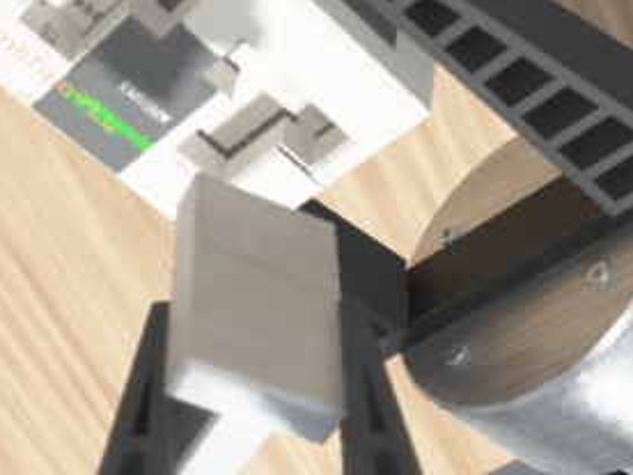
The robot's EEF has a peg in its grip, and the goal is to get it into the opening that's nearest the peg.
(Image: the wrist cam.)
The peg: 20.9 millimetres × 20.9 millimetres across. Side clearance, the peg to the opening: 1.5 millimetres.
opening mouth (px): x=245, y=134
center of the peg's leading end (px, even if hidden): x=233, y=246
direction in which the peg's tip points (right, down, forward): [0.00, -0.67, 0.74]
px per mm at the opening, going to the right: 6.3
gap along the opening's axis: 29.9 mm
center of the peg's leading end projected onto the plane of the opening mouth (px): x=263, y=119
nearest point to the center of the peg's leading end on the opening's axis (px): x=212, y=261
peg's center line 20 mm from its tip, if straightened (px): x=208, y=349
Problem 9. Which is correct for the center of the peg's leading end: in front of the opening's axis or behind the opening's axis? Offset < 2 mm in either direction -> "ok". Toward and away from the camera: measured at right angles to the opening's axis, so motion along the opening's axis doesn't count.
in front
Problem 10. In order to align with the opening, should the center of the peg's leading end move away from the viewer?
yes
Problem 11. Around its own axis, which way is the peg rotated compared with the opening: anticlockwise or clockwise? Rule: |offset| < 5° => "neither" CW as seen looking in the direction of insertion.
anticlockwise
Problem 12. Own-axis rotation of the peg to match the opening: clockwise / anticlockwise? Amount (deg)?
17° clockwise
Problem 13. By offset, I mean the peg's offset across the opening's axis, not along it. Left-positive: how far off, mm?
-2.3 mm
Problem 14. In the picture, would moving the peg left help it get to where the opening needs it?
Yes
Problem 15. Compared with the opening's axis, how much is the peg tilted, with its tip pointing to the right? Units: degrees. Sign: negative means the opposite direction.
-8
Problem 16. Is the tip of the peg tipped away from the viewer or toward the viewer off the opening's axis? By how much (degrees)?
4° away
